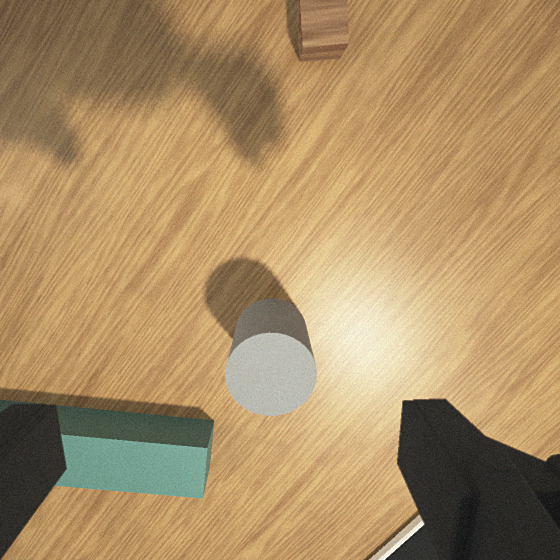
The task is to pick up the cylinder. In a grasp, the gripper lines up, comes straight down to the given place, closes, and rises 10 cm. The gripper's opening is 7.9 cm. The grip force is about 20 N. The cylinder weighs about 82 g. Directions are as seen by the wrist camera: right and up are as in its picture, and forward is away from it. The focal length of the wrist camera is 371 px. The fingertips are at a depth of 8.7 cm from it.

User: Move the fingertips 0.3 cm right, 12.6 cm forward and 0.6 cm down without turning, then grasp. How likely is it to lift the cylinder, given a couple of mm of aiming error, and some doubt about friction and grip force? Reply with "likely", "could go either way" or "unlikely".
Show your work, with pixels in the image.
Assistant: Open fingertips: (196, 354) and (333, 352)
Their height above the table: 2.7 cm
Way in: clear.
The fingers overlap it by 2.9 cm from their tips.
Width at the pads: 4.5 cm
Once gripped, the pads press on it head-on.
Weight: about 82 g
Center of mass: (271, 351), 0.2 cm horizontally from the middle of where it's gripped
The pads can hold that.
Answer: likely

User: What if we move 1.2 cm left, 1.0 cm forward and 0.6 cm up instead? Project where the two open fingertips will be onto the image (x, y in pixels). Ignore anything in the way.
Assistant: (38, 397) and (340, 393)

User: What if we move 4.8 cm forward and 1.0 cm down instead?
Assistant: (140, 407) and (356, 405)

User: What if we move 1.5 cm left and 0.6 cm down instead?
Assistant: (0, 463) and (337, 457)

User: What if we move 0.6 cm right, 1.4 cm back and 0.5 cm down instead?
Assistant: (51, 492) and (449, 485)

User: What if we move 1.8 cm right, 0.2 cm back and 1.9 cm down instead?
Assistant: (135, 526) and (480, 519)

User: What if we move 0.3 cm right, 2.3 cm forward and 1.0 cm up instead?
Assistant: (117, 370) and (382, 367)

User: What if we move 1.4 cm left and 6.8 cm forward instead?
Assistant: (124, 368) and (314, 365)
